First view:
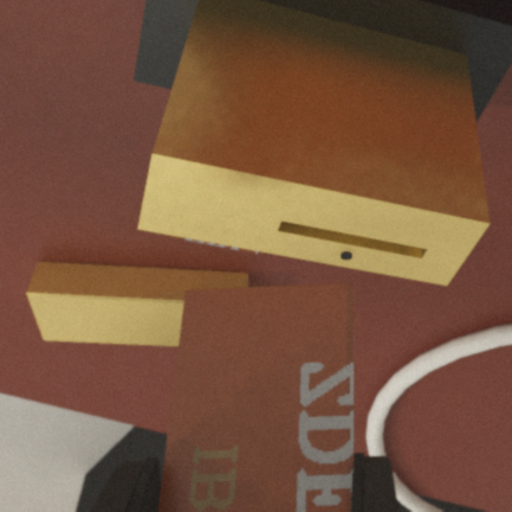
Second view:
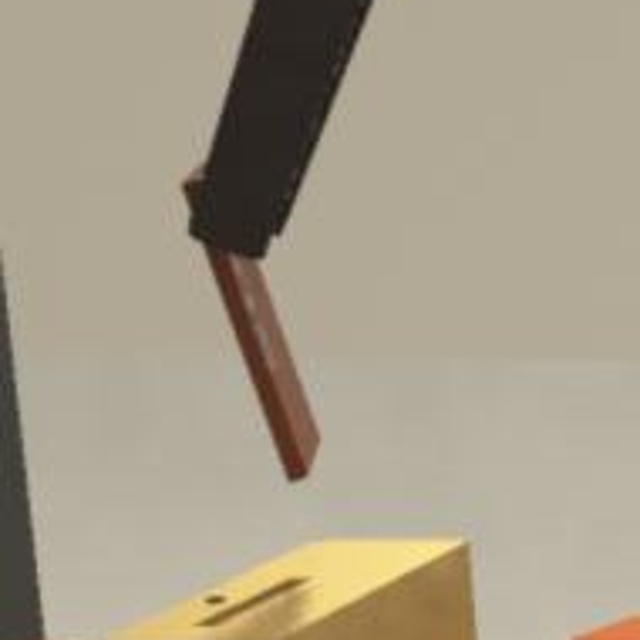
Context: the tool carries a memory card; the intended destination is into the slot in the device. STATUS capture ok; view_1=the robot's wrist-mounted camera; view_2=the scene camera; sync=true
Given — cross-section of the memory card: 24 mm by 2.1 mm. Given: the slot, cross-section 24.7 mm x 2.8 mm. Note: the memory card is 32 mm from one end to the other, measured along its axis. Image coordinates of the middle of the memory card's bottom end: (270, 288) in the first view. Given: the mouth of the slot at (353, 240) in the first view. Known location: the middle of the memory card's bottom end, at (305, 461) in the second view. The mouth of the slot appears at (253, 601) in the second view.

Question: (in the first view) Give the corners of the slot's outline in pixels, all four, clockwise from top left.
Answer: (281, 220), (427, 249), (421, 258), (277, 231)
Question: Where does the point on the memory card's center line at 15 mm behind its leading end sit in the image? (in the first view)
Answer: (264, 398)
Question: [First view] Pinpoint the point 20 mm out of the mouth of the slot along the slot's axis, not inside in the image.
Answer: (350, 356)
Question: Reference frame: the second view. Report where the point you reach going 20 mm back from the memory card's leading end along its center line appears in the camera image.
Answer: (240, 280)
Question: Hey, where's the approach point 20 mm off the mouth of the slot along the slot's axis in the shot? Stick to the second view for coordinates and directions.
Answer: (233, 408)
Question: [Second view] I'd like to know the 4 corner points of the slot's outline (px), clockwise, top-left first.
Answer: (189, 627), (289, 578), (313, 577), (215, 626)
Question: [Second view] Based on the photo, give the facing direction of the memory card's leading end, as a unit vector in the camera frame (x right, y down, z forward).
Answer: [0.28, 0.92, 0.27]
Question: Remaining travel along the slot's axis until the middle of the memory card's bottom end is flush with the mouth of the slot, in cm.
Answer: 1.24 cm
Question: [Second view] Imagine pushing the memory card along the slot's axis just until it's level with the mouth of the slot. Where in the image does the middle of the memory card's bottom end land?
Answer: (317, 577)
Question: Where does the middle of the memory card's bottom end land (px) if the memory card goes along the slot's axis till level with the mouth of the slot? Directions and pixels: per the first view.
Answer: (278, 219)
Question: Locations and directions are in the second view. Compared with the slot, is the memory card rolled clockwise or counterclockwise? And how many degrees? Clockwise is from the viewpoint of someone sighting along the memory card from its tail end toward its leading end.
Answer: Counterclockwise, 19.5°
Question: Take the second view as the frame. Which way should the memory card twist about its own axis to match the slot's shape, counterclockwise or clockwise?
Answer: Clockwise
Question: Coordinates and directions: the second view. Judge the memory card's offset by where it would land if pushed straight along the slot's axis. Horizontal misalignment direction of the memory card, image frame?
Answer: right
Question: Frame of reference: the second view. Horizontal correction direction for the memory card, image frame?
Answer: left
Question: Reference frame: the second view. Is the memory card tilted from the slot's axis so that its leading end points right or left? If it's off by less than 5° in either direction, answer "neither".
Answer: Right
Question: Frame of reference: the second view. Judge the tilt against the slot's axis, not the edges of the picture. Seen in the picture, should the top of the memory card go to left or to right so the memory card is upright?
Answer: right
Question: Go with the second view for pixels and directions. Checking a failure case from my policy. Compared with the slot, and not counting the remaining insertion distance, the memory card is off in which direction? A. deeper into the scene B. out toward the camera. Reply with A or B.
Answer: A
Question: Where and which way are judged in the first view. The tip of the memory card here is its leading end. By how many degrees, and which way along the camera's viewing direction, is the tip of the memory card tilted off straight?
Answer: 13.7° toward the camera
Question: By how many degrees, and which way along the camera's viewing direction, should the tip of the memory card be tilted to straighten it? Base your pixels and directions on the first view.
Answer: 13.7° away from the camera
